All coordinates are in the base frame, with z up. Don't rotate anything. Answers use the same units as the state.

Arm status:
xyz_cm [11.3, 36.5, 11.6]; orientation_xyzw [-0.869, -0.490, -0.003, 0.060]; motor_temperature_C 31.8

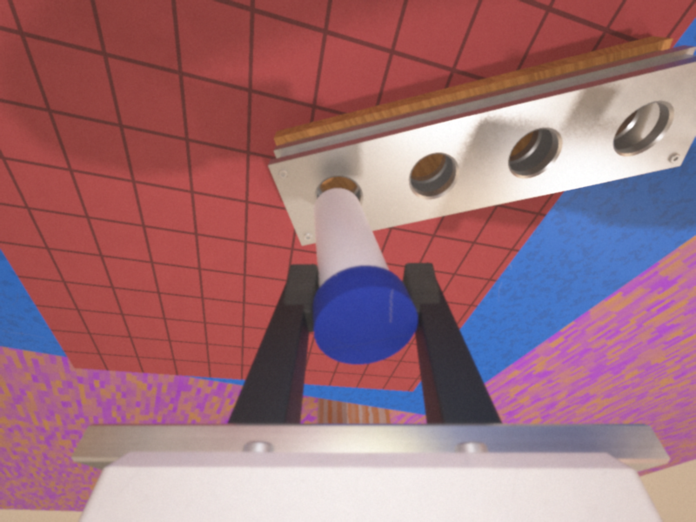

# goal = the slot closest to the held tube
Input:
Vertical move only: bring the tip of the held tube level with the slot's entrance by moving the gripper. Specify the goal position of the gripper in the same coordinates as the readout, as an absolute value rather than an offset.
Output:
[11.3, 36.5, 9.7]
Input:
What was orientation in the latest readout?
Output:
[-0.869, -0.490, -0.003, 0.060]
